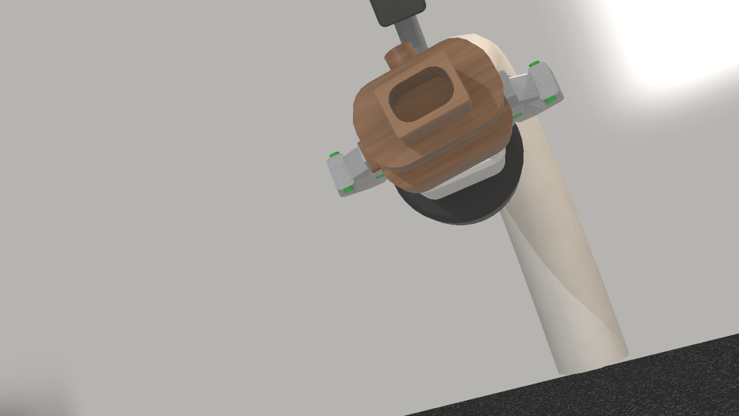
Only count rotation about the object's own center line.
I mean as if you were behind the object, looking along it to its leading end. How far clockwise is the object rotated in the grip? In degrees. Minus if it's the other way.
5
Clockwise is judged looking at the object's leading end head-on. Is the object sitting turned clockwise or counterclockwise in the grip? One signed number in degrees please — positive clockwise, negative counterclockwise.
-5
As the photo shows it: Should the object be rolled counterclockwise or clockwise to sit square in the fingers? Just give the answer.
clockwise
